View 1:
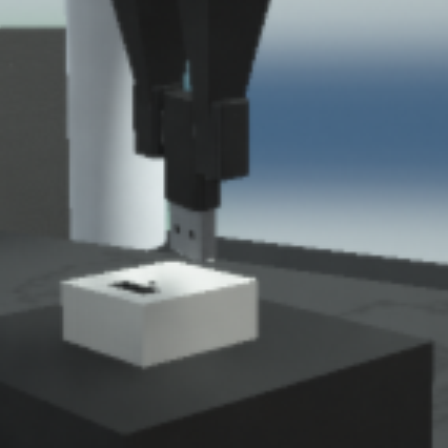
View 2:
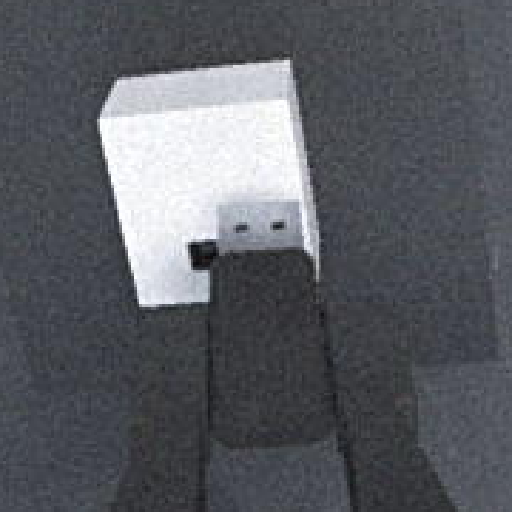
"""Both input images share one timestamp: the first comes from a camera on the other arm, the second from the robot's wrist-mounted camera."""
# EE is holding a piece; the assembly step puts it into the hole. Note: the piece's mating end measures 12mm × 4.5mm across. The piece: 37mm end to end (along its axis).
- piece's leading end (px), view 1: [193, 253]
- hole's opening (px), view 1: [134, 287]
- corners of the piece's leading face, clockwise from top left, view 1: [169, 249], [185, 245], [217, 258], [201, 262]
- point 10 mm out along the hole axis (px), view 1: [133, 244]
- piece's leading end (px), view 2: [259, 213]
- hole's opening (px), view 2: [229, 253]
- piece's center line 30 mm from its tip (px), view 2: [269, 376]
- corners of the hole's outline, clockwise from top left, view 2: [188, 243], [265, 236], [270, 263], [193, 270]
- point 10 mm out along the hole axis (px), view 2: [222, 294]
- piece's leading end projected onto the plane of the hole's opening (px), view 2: [262, 186]
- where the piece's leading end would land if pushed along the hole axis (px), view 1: [193, 285]
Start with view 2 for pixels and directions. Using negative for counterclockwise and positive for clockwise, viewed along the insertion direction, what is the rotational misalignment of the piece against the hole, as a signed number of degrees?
+6°
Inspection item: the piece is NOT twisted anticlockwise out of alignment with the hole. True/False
True
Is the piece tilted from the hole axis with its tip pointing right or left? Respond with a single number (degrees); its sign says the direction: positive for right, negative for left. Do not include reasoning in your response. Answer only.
-7
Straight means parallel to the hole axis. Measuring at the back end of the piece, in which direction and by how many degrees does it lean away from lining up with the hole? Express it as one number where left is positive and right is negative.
-7°
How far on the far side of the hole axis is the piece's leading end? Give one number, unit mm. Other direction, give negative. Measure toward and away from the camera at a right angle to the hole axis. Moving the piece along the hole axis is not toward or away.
-13
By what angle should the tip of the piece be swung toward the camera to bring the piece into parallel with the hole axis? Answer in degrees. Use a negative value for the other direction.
-4
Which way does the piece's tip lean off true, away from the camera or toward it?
Toward
